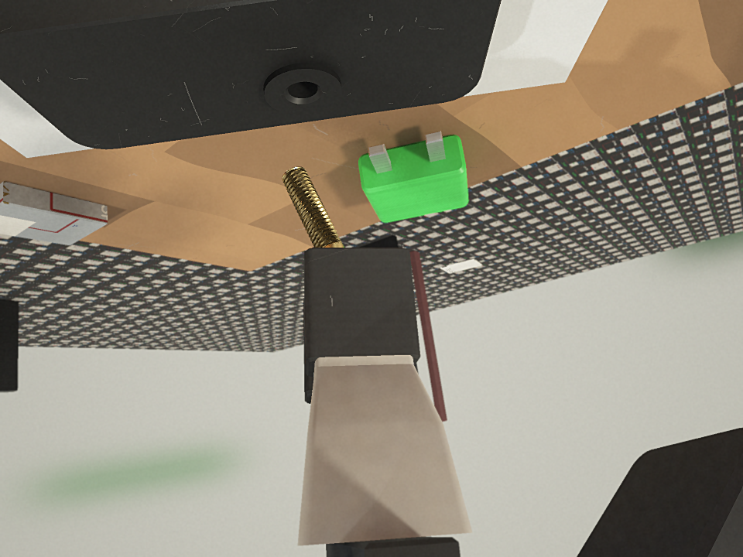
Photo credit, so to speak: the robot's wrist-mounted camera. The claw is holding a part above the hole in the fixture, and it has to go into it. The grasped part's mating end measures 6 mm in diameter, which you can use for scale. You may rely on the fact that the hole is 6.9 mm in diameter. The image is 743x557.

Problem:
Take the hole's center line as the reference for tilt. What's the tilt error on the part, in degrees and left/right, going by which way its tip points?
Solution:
17° left
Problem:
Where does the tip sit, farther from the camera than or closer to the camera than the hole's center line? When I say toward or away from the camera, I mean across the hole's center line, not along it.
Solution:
farther
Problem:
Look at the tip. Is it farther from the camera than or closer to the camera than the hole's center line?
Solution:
farther
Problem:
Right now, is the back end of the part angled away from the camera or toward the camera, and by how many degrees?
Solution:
Toward the camera, 8 degrees
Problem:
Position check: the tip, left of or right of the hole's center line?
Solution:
left
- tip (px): (293,174)
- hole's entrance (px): (303,93)
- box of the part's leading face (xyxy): [281, 165, 305, 182]
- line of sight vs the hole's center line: 56°
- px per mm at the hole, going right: 4.3
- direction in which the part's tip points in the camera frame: [-0.43, -0.84, 0.33]
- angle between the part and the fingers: 22°
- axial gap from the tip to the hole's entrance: 19.2 mm
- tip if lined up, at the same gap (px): (312,168)
